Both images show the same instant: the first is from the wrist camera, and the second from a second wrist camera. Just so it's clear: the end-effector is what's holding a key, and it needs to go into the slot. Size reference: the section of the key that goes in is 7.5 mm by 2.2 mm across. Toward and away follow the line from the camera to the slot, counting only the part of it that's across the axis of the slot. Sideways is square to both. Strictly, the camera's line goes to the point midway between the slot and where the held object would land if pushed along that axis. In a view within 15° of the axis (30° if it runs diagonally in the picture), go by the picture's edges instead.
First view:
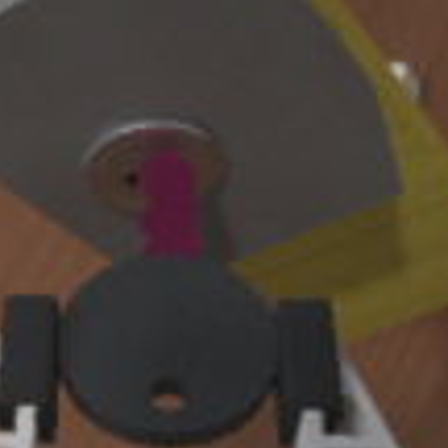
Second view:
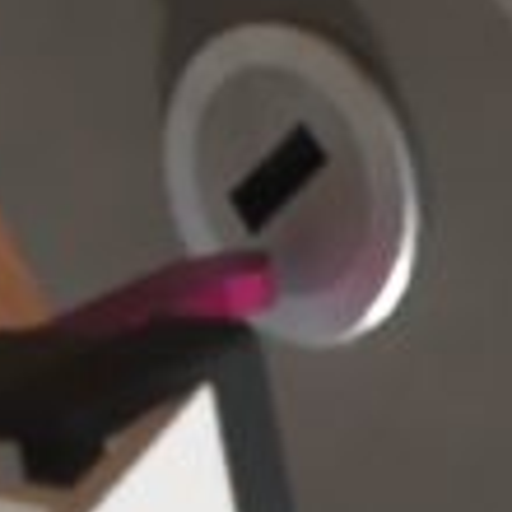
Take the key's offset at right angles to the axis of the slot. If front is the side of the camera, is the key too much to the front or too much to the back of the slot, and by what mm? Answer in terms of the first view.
Too much to the front, 4.9 mm.
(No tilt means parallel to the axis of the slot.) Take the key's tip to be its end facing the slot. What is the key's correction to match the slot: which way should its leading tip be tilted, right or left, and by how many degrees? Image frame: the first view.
Left, 4 degrees
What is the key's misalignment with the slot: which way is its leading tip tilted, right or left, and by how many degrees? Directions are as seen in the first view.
Right, 4 degrees
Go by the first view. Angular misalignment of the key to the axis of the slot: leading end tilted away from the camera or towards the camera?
Away
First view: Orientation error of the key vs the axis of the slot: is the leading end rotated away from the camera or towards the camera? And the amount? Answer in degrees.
8° away
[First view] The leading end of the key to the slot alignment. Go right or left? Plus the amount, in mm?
1.6 mm left
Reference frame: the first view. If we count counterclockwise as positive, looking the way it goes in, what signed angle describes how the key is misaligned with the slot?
-35°
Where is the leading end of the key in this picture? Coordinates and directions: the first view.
(163,155)
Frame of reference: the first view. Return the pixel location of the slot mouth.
(152,170)
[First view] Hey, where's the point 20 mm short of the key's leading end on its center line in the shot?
(166,274)
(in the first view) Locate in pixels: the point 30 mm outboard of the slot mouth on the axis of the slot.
(177,371)
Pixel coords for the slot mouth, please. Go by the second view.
(277,178)
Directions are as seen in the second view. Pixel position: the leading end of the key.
(259,267)
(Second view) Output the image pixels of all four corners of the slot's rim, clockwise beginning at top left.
(302,118), (330,160), (253,238), (227,196)
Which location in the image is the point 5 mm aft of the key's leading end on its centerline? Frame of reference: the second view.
(212,291)
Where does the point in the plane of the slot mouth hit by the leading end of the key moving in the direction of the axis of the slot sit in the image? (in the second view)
(274,264)
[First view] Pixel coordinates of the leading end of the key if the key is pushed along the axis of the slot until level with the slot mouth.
(162,146)
